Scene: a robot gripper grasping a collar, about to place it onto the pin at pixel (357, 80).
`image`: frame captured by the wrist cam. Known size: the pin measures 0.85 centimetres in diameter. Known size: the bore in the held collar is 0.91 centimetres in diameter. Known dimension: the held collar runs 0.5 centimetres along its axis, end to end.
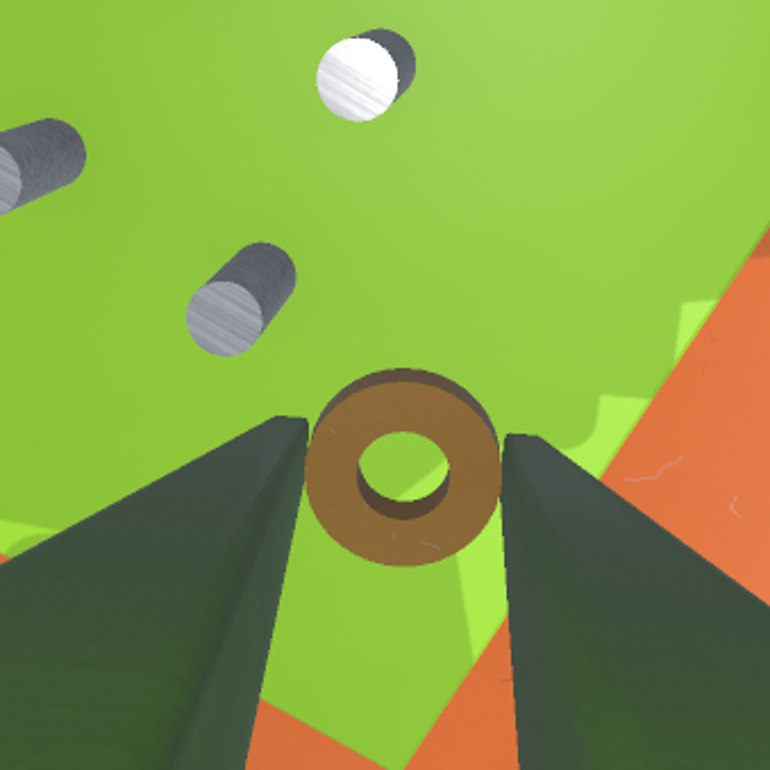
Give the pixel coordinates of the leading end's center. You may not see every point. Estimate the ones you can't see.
(404, 458)

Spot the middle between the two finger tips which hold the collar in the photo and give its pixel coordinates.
(404, 452)

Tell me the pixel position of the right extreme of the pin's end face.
(398, 80)

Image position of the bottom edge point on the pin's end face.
(357, 121)

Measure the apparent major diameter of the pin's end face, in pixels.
83

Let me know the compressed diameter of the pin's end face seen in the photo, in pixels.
80

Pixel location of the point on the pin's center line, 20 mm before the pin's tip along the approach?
(329, 97)

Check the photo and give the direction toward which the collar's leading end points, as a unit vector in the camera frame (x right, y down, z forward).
[0.01, -0.29, 0.96]

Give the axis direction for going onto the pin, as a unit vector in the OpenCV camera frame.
[0.08, -0.27, 0.96]

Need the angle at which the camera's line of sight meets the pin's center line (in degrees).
8

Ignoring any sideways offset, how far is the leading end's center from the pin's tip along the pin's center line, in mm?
Hard to tell when looking along the axis: probably 2 to 18 mm. A look from the side would settle it.

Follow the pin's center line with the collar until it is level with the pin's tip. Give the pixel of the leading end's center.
(416, 411)

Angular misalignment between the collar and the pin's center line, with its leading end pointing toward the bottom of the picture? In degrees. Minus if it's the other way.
-1

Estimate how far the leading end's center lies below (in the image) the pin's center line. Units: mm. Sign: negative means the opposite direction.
+35.8

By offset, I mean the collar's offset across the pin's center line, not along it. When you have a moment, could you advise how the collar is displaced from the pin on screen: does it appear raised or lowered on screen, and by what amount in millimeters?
Lowered, 35.8 mm

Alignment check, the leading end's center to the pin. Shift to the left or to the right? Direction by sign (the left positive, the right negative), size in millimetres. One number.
+6.2

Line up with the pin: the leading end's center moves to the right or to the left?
Left
